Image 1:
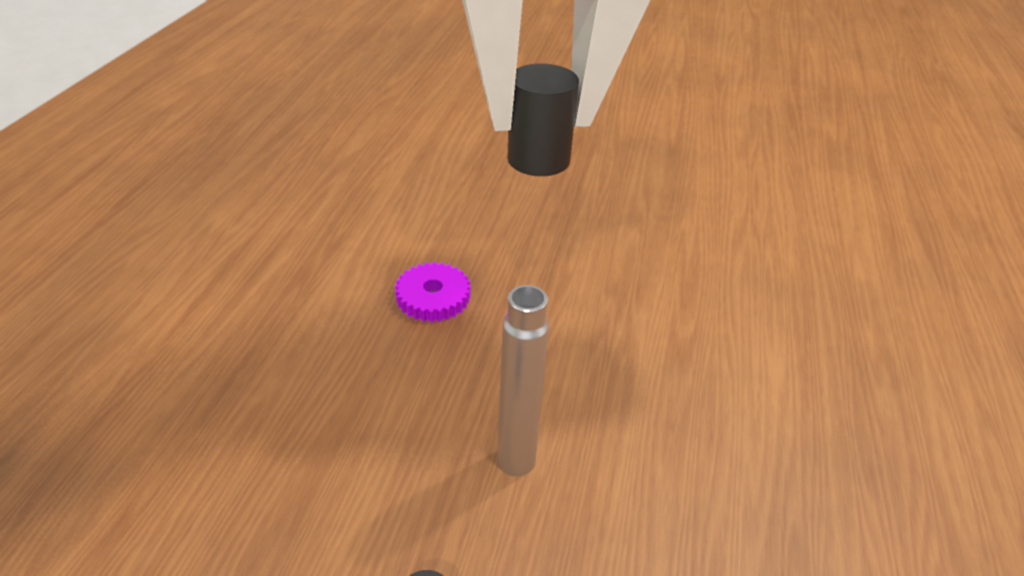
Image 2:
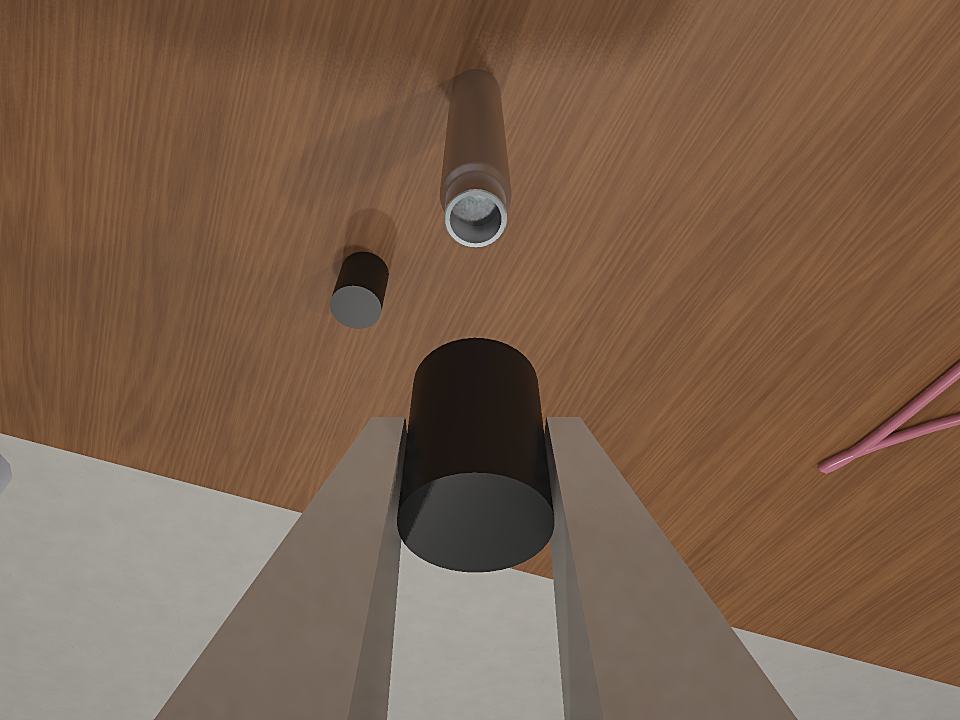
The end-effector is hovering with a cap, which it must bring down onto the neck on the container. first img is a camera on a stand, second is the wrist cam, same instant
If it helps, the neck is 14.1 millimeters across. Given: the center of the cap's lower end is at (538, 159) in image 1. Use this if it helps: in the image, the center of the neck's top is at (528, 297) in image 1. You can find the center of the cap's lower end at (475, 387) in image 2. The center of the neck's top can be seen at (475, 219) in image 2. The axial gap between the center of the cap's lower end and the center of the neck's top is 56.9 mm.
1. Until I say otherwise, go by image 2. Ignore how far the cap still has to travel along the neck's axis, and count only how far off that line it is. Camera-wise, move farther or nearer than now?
Nearer
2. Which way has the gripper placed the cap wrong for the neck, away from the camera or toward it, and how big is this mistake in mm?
Away from the camera, 1 mm.
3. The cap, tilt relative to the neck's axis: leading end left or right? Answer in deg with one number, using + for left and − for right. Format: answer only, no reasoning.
0
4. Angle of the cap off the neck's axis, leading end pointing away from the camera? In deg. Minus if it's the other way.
0
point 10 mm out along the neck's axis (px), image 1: (529, 276)
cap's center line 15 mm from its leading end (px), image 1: (542, 115)
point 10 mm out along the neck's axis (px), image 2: (475, 240)
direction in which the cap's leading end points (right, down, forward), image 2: [0.00, -0.62, 0.79]
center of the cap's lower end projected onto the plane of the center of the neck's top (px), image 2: (475, 223)
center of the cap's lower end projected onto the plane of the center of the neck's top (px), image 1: (528, 299)
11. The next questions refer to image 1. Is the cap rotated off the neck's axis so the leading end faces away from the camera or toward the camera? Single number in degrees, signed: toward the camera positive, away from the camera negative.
0
